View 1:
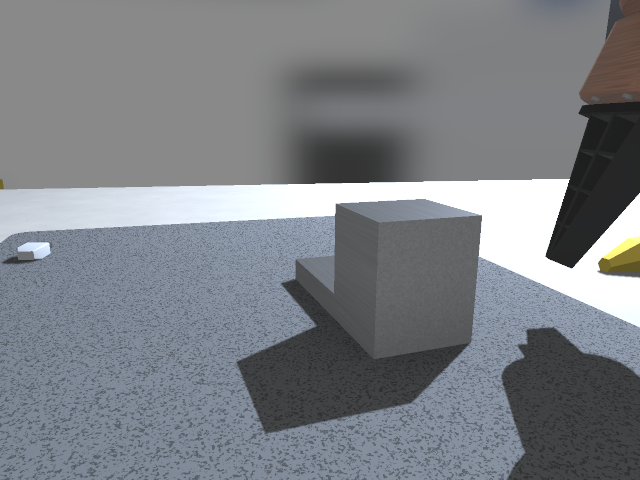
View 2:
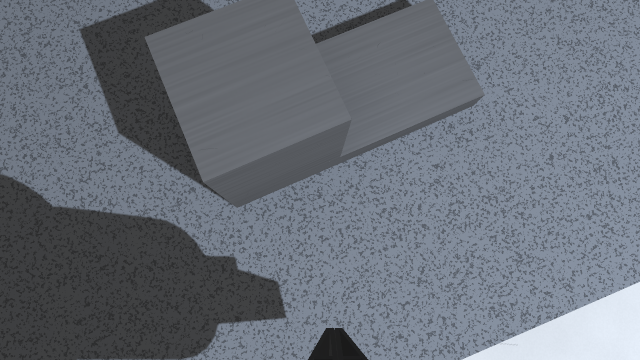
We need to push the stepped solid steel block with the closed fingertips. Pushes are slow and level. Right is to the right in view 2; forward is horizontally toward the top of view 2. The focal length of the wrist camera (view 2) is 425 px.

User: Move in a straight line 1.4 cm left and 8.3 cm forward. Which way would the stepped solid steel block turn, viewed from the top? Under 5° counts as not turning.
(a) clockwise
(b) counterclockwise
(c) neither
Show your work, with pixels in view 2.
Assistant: The push goes from (333, 345) to (298, 133).
In view 2, it goes mostly up.
The center of mass is at (292, 103).
The push's line passes through the center of mass.
Pushing up, through the center of mass, slides it with almost no turn.
Answer: c
